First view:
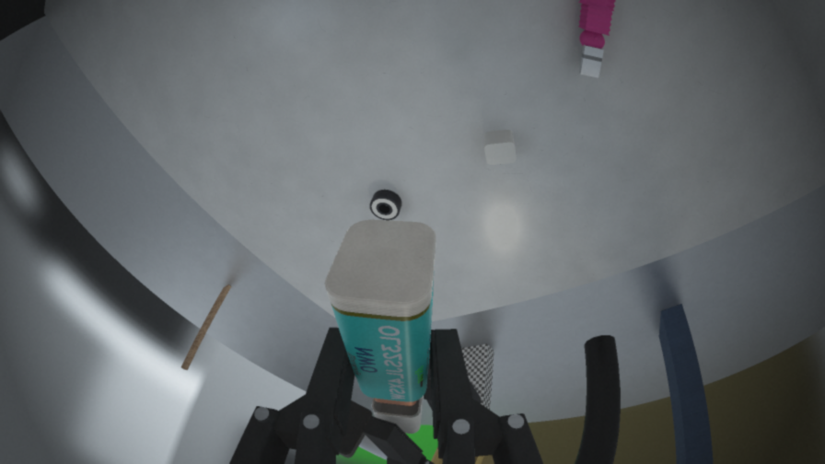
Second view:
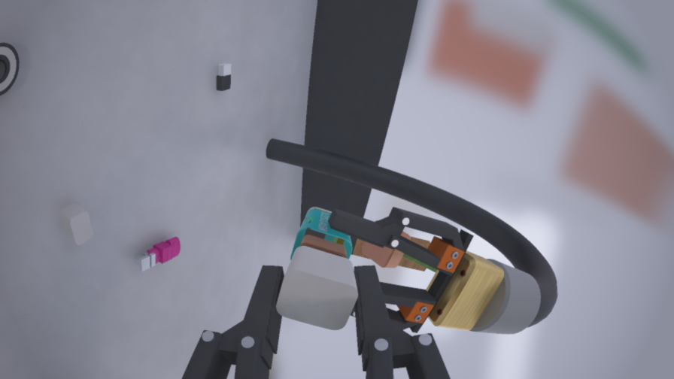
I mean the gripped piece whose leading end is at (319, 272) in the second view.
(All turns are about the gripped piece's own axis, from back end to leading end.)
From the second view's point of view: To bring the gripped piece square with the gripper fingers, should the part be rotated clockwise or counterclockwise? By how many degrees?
counterclockwise, 18.5°
